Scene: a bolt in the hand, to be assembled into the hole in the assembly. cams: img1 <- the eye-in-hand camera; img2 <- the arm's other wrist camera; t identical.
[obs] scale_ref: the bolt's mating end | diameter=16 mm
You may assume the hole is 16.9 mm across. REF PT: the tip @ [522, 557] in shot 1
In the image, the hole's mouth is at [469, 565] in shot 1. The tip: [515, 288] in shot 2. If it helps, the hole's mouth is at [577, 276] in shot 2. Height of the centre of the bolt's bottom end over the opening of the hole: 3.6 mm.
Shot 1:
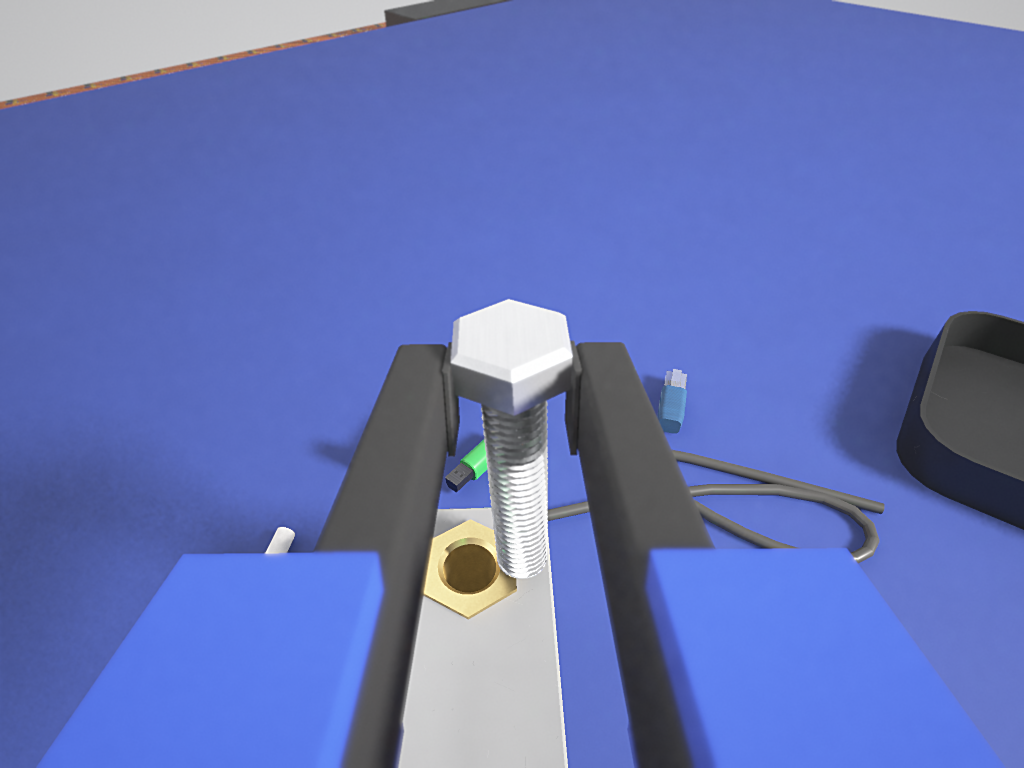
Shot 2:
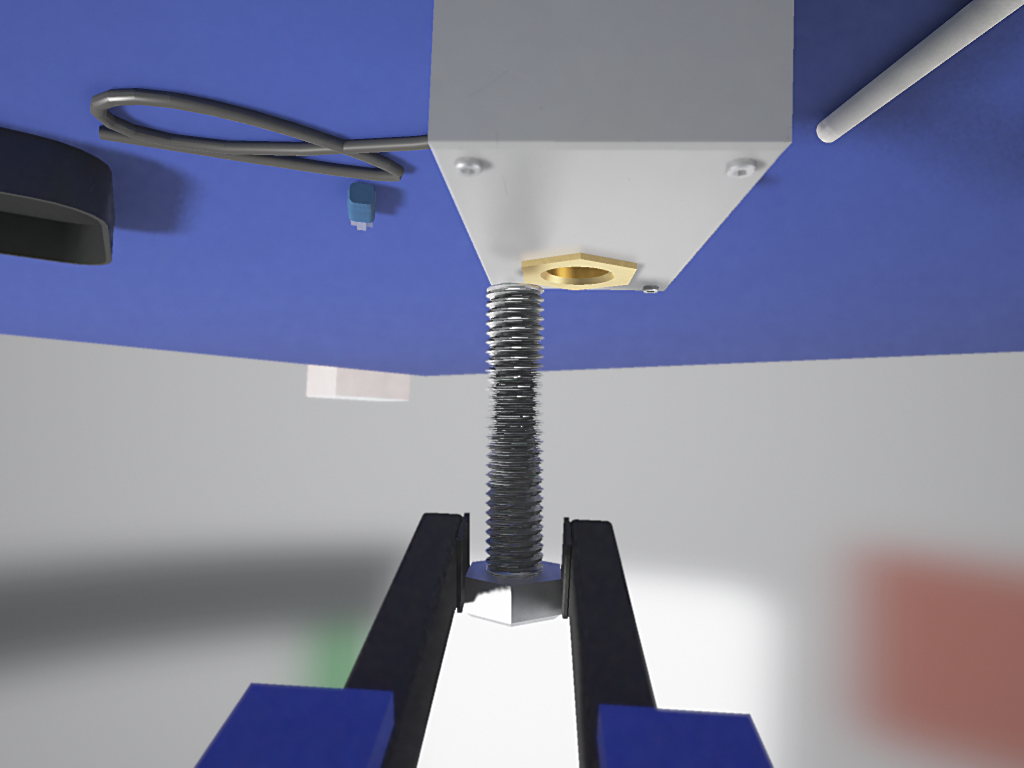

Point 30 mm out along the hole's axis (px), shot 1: [463, 509]
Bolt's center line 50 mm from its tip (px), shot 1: [516, 449]
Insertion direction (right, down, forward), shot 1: [0.01, 0.72, 0.70]
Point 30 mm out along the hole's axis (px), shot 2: [573, 387]
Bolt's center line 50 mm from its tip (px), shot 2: [514, 472]
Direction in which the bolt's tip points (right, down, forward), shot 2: [0.00, -1.00, 0.02]
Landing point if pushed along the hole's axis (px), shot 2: [515, 275]
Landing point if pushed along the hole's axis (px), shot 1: [522, 563]

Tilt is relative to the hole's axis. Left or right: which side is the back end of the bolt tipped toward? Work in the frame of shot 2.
Right

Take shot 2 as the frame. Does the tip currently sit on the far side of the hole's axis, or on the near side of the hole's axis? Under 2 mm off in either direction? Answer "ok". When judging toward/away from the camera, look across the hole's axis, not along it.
ok

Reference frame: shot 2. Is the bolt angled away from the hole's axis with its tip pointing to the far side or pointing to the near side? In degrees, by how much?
Near side, 2°

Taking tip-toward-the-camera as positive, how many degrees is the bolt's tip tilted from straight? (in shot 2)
2 degrees

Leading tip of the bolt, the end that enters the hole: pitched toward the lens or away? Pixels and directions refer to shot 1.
Toward the lens
